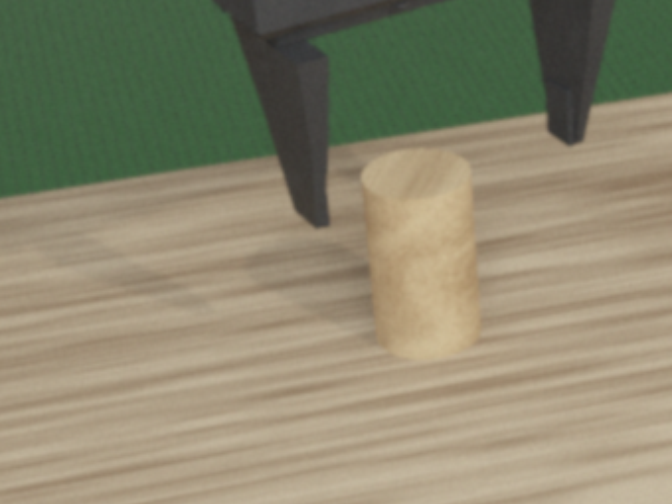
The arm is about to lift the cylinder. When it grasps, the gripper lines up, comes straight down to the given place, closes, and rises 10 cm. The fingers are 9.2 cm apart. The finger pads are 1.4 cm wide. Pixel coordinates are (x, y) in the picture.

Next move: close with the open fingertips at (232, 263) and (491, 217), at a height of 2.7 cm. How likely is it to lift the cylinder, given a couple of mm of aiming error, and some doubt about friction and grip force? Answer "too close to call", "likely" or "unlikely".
too close to call
